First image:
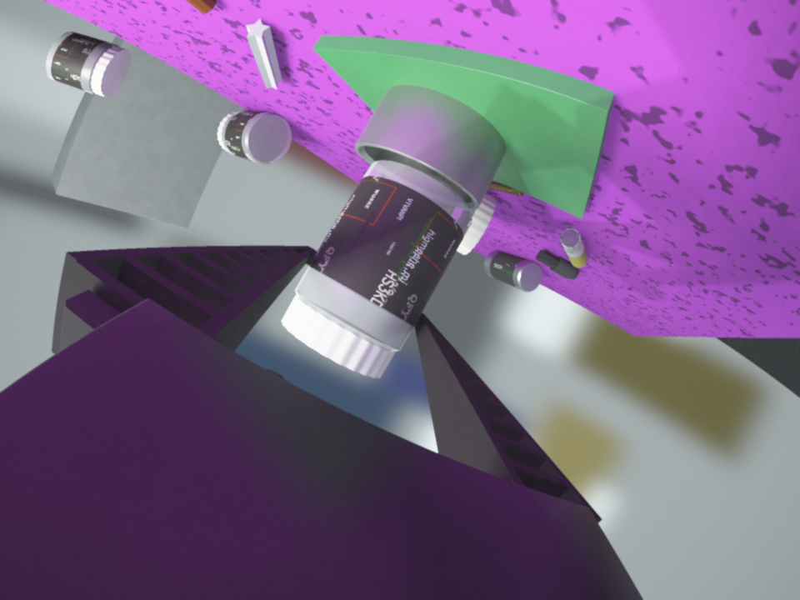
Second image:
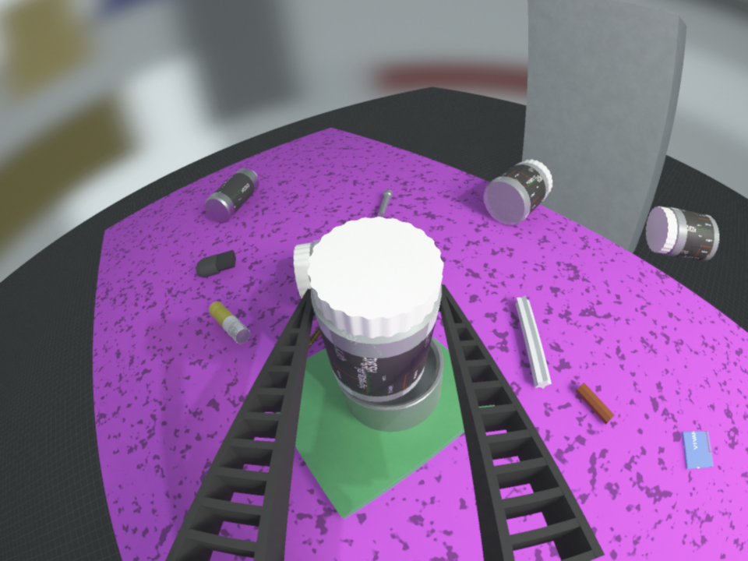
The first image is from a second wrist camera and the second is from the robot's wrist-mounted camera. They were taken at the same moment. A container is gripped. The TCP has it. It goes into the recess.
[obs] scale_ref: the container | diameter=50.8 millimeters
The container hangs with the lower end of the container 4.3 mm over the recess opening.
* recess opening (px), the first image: [415, 178]
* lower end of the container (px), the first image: [422, 192]
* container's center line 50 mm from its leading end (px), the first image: [364, 290]
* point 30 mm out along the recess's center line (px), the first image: [385, 238]
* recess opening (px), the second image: [388, 361]
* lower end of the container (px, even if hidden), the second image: [378, 358]
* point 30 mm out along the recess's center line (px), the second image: [383, 326]
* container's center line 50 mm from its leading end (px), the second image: [376, 306]
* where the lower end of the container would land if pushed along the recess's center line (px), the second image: [379, 363]
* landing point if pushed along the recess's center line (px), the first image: [426, 183]
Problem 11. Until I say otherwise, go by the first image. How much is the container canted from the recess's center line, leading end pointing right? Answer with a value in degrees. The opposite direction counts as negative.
+4
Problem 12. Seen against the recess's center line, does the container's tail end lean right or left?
left
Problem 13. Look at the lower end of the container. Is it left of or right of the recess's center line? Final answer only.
right
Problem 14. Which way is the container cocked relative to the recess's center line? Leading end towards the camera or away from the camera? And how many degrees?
away, 10 degrees
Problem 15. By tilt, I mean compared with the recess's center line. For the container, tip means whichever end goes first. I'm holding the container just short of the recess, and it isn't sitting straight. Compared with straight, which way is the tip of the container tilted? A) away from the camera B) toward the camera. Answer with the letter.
A
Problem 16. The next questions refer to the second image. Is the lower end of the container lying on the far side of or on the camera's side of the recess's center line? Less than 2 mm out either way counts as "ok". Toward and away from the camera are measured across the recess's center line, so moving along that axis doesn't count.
ok
